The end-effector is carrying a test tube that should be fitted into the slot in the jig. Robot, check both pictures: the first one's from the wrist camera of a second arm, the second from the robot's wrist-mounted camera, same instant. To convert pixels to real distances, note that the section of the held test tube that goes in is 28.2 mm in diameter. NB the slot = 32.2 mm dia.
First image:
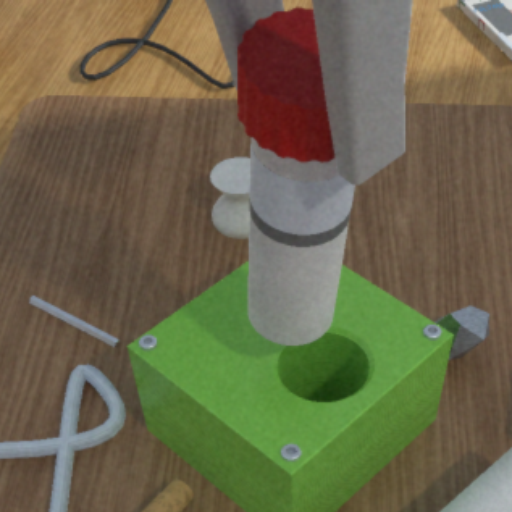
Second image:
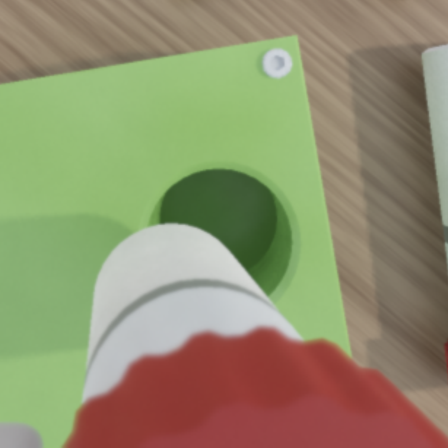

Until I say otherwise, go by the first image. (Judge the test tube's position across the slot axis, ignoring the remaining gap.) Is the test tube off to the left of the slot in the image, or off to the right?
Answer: It's off to the left.

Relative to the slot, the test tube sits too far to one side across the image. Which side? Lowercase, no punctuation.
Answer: left

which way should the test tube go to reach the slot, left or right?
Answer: right

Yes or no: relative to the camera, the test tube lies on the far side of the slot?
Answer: Yes

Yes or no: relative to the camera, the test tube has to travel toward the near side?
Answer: Yes

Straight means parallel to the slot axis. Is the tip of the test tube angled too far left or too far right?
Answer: Too far left

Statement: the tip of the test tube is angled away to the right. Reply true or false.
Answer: false

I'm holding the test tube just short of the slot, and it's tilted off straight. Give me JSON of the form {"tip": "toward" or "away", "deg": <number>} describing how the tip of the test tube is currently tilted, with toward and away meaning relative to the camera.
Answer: {"tip": "away", "deg": 7}

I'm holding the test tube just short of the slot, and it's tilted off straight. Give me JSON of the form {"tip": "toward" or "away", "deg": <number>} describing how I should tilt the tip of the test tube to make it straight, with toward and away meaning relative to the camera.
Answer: {"tip": "toward", "deg": 7}

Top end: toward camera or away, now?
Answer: toward
